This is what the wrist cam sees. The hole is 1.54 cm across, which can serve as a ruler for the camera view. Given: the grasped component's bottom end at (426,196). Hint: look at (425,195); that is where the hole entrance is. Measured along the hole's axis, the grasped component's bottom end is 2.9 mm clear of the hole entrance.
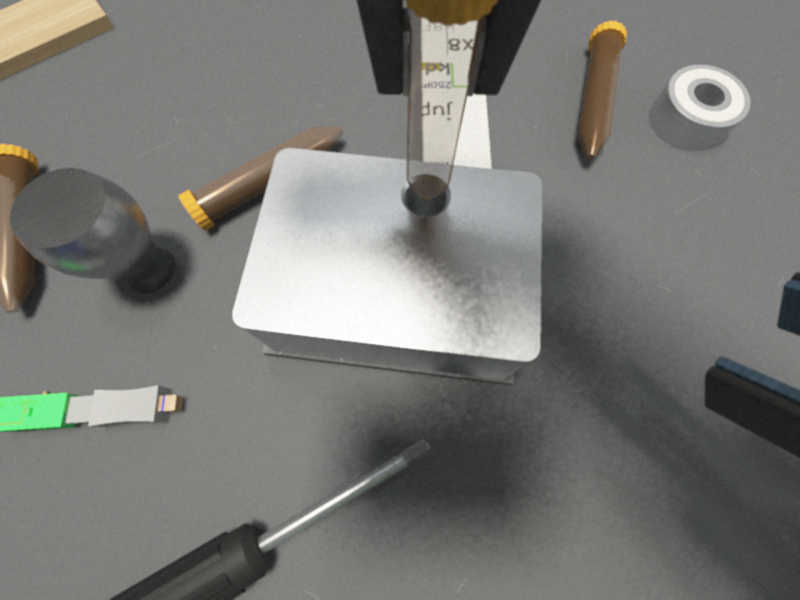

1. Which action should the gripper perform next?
Swing the grasped component's top 4 degrees farther from the camera, pivoting on its tip. Shift the grasped component 3 mm farther from the camera. Then slide it straight in.

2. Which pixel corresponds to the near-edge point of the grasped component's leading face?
(425,201)

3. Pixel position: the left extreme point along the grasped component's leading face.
(421,196)

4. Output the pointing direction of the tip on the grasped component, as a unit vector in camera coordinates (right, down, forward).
[0.00, 0.27, 0.96]

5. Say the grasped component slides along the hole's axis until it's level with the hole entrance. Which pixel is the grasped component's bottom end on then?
(425,201)

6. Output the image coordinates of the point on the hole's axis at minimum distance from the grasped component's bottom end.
(426,190)
